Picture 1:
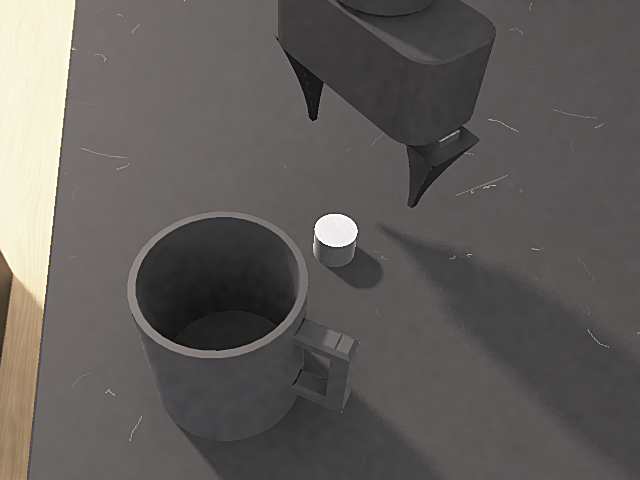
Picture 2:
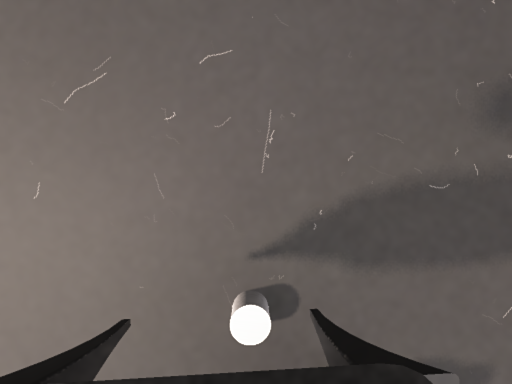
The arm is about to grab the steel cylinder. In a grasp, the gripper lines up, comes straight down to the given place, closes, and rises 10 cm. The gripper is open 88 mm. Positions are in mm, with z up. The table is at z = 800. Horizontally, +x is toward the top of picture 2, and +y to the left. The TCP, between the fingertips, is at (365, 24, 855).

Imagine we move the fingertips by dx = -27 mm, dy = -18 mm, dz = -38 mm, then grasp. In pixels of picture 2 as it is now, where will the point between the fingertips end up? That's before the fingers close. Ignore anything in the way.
(255, 323)

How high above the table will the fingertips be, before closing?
17 mm

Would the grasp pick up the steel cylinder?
Yes.
